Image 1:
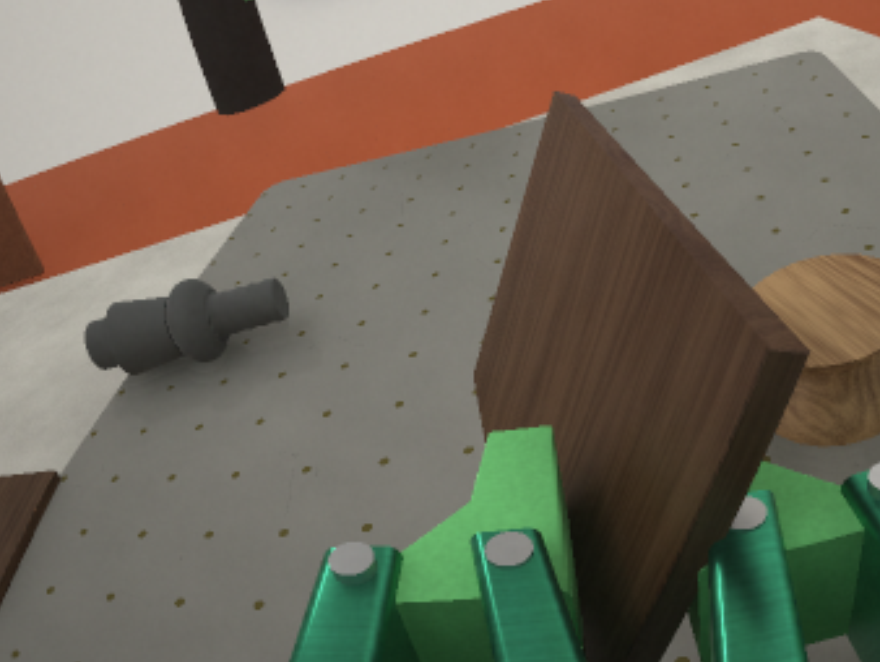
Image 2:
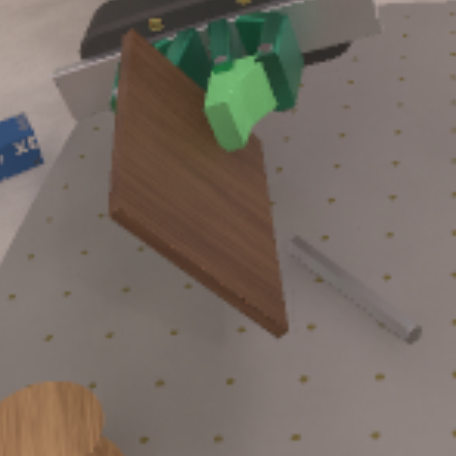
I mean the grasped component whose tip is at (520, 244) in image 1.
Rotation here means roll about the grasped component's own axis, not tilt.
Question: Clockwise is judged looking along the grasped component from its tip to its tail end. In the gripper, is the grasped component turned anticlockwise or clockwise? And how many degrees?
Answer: Anticlockwise, 23°
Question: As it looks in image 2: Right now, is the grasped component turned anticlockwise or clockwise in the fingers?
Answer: Anticlockwise
